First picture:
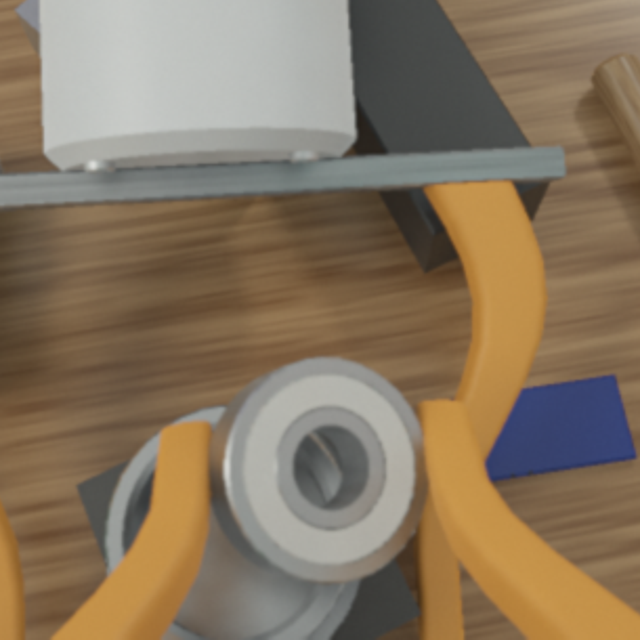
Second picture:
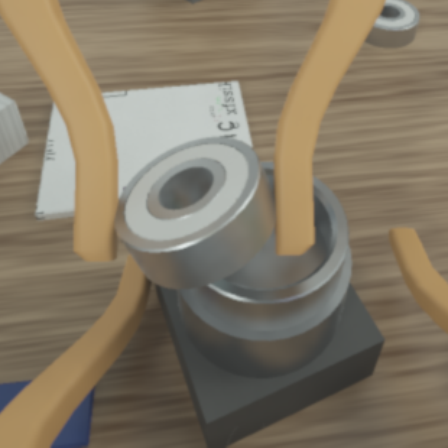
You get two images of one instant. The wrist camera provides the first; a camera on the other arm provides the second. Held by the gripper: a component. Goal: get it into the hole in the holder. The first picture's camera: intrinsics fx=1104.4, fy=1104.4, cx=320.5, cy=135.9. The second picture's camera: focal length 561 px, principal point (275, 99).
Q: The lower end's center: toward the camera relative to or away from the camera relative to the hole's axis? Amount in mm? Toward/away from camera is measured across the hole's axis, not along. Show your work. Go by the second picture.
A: Lower end at (206, 225), hole at (264, 223)
Gap along the axis ≈ 8.7 mm
Pushed straight in, it lands at (208, 250)
Its miss has a component of 25.6 px toward the camera
Scale that way ≈ 3.95 px/mm
Offset = 25.6 / 3.95 = 6.5 mm
Answer: 6.5 mm toward
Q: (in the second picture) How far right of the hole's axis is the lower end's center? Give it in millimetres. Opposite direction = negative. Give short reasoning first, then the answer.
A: Lower end at (206, 225), hole at (264, 223)
Gap along the axis ≈ 8.7 mm
Pushed straight in, it lands at (208, 250)
Its miss has a component of 56.3 px left
Scale that way ≈ 4.69 px/mm
Offset = 56.3 / 4.69 = 12.0 mm
Answer: -12.0
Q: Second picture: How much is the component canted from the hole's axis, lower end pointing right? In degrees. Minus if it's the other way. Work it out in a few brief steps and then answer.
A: Lower end at (206, 225)
10 mm back along its center line: (187, 189)
If it were straight, that would be at (204, 192)
The difference has a component of 18.2 px left
At about 5.37 px/mm, that's 18.2 / 5.37 = 3.4 mm
Its rear end leans asin(3.4 / 10) = 20° that way, so its lower end points right
Answer: 20
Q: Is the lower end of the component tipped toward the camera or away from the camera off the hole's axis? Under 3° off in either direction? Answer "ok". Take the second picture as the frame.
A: Toward
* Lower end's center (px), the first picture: (306, 469)
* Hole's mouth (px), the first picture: (229, 529)
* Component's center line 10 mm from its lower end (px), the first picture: (330, 467)
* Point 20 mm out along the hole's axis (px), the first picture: (216, 513)
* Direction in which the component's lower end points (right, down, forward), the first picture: [-0.34, 0.30, 0.89]
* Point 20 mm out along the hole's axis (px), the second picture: (267, 161)
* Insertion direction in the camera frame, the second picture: [-0.04, 0.75, 0.66]
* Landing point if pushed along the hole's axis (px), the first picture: (307, 478)
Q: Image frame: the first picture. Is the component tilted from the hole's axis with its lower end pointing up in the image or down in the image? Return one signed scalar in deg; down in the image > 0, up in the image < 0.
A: -6
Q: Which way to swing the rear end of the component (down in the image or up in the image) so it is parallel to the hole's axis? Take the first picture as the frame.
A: Up
